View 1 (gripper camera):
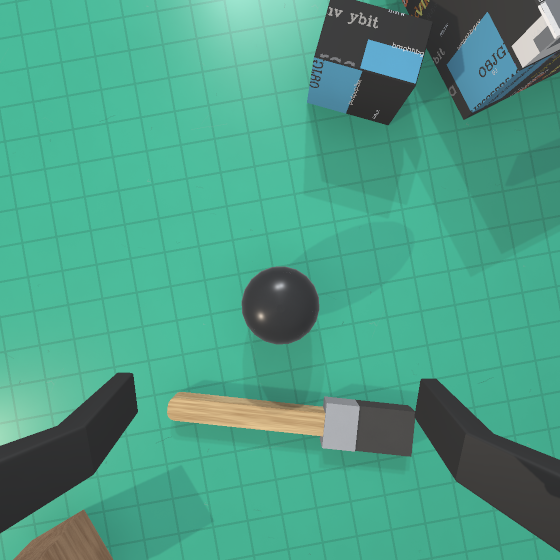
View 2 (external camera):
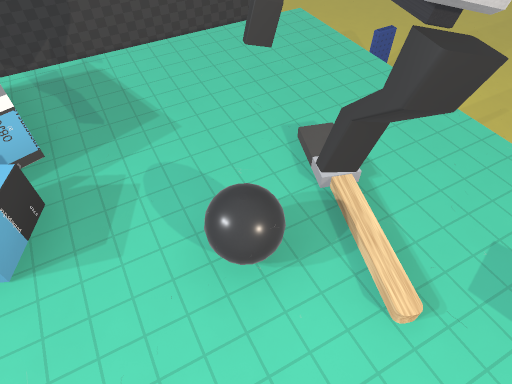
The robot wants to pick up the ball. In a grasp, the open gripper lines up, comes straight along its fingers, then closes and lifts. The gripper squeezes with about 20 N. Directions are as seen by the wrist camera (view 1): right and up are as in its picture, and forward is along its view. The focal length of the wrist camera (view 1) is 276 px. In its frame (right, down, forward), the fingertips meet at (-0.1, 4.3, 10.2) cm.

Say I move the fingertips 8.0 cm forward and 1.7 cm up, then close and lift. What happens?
It slips out of the fingers as they lift.

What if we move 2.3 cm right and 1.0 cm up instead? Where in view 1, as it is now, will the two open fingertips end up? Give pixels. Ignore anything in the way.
(199, 366) and (479, 371)
